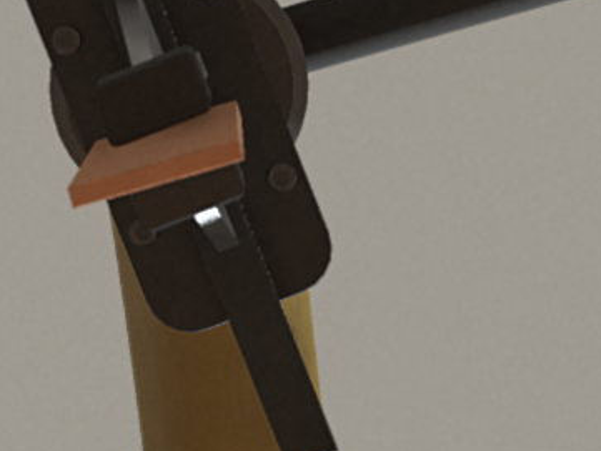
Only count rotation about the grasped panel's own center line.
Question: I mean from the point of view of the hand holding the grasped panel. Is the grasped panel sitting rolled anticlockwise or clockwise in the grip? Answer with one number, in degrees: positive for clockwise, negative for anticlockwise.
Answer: -5

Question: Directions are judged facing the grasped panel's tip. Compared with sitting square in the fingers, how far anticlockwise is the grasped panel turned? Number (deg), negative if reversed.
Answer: -5
